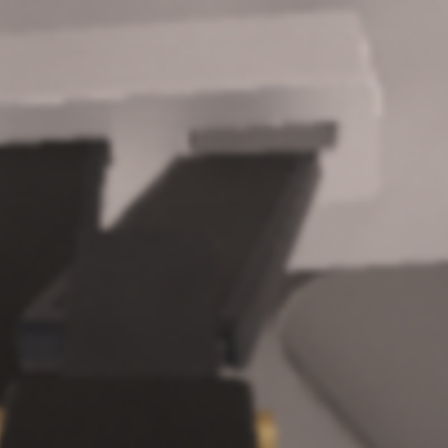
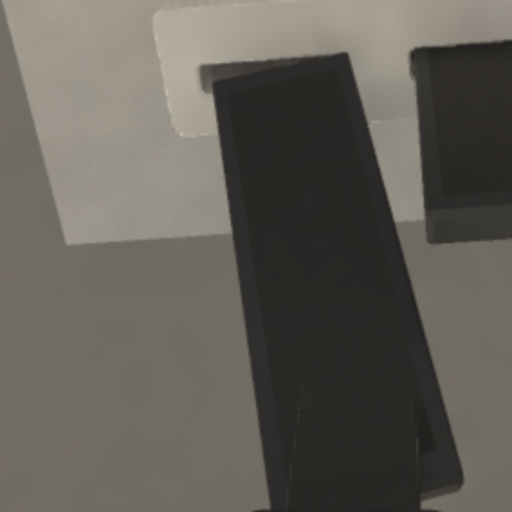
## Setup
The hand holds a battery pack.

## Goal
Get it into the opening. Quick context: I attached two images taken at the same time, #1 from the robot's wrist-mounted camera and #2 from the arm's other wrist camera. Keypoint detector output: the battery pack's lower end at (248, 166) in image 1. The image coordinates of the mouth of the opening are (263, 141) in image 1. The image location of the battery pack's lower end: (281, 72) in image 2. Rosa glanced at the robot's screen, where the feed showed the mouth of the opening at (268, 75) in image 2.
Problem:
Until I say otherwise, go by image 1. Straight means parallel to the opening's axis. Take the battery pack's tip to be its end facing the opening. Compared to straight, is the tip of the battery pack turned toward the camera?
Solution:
No
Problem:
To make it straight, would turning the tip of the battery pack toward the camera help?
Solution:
Yes
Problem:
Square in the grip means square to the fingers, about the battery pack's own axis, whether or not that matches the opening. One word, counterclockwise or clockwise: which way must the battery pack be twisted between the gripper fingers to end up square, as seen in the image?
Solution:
clockwise
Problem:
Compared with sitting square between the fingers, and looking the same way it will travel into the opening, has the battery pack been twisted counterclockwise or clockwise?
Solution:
counterclockwise
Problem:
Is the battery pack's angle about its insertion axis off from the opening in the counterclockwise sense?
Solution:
Yes.
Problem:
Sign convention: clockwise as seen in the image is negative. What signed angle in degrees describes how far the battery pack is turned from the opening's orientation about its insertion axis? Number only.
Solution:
3.2
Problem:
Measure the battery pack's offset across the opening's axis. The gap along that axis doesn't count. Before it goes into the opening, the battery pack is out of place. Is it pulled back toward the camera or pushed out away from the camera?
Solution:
Pushed out
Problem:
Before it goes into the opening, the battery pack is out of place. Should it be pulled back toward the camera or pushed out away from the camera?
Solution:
Pulled back
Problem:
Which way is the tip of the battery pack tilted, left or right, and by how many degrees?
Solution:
Right, 10.2 degrees
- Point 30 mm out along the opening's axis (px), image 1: (275, 250)
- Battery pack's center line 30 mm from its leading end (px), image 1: (219, 208)
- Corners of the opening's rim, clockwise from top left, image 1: (187, 132), (338, 122), (339, 151), (190, 160)
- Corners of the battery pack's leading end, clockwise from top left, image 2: (215, 80), (343, 51), (345, 64), (220, 92)
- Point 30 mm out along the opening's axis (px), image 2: (250, 140)
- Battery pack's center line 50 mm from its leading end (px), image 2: (324, 279)
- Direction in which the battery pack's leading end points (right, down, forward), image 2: [-0.22, -0.74, 0.64]
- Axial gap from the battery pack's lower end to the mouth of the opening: 4.1 mm
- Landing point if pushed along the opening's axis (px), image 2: (283, 64)
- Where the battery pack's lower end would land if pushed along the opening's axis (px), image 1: (247, 152)
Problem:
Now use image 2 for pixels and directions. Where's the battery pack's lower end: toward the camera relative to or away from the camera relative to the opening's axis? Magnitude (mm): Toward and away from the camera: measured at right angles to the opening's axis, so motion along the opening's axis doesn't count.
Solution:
Toward, 3.5 mm
